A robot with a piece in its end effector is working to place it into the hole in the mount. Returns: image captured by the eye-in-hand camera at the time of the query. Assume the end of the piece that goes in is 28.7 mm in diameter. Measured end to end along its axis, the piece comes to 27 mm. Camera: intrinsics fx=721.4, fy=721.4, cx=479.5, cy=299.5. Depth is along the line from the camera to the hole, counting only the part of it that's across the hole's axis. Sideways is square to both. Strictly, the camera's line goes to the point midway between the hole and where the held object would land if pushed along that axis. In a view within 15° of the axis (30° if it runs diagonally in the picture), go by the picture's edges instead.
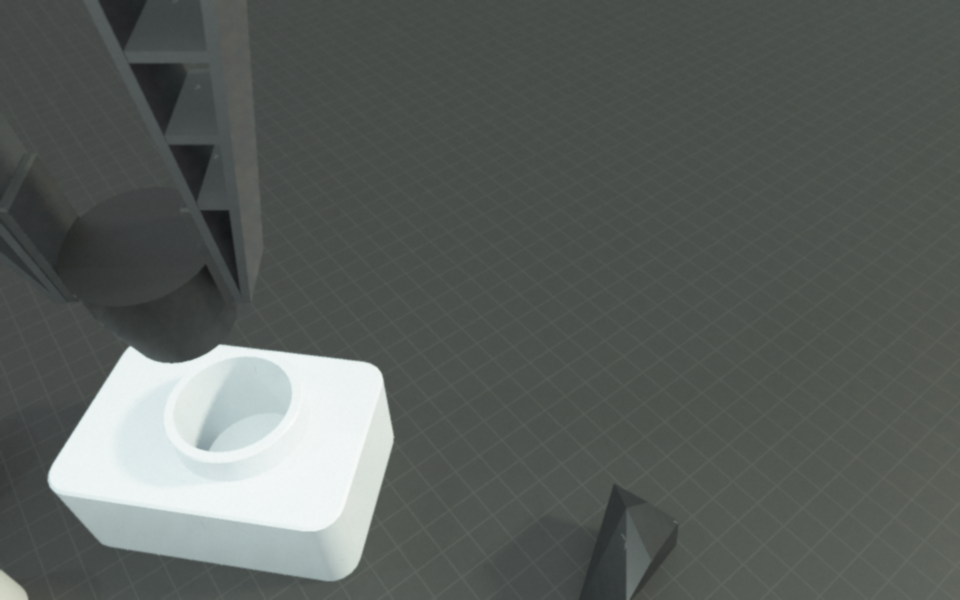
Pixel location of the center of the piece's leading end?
[184, 318]
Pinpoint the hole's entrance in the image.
[233, 401]
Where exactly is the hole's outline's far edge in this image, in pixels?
[215, 363]
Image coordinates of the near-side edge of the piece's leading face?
[201, 356]
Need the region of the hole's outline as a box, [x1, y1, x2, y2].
[173, 356, 292, 452]
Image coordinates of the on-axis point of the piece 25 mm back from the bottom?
[141, 248]
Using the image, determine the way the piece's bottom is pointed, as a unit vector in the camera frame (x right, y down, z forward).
[0.00, 0.58, 0.82]
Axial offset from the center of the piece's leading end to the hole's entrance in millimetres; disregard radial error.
28.7 mm
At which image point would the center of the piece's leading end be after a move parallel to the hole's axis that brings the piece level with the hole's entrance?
[219, 393]
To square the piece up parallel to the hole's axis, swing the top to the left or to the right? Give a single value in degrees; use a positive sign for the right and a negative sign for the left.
3
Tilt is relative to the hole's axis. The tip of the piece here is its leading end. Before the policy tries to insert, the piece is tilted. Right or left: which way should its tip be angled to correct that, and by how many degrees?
Left, 3 degrees
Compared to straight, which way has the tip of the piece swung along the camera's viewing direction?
Away from the camera
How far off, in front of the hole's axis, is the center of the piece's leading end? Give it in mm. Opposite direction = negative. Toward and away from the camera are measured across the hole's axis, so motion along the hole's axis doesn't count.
-4.4
